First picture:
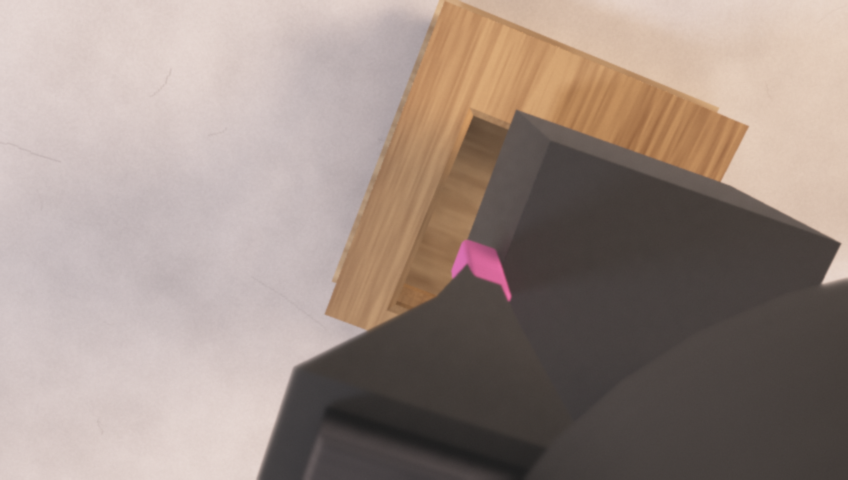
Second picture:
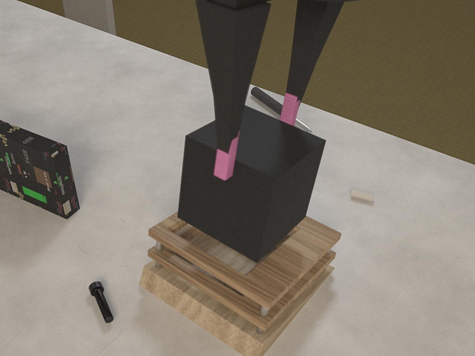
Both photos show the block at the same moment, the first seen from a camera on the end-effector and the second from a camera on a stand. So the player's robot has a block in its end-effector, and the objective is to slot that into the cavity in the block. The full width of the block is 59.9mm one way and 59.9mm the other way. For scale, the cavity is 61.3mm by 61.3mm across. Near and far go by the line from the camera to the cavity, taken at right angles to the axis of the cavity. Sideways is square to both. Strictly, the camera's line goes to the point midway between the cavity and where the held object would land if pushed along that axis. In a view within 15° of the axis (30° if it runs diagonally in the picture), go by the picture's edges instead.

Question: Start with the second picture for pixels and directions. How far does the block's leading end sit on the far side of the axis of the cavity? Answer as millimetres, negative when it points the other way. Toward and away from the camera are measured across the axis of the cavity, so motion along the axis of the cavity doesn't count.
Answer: -12.1
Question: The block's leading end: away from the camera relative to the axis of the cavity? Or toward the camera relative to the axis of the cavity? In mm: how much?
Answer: 12.1 mm toward
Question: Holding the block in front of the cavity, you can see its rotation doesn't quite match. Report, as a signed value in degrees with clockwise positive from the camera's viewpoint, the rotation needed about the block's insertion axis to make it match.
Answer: +2.3 degrees
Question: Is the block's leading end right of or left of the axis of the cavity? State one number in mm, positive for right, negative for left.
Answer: 4.1
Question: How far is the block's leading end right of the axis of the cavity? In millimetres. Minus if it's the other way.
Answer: 4.1
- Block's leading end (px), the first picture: (580, 253)
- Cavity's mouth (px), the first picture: (530, 252)
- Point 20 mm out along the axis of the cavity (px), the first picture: (537, 275)
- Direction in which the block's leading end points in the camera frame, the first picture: [0.00, -0.25, 0.97]
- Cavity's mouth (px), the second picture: (235, 228)
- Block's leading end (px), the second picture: (243, 217)
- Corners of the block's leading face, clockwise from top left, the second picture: (177, 217), (231, 179), (305, 217), (257, 263)
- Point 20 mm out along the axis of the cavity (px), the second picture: (238, 205)
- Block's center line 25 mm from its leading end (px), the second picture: (249, 185)
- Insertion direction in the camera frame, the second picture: [-0.11, 0.84, 0.53]
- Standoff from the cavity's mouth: 19.3 mm
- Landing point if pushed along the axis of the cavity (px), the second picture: (239, 240)
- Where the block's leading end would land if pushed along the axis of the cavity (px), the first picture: (569, 232)
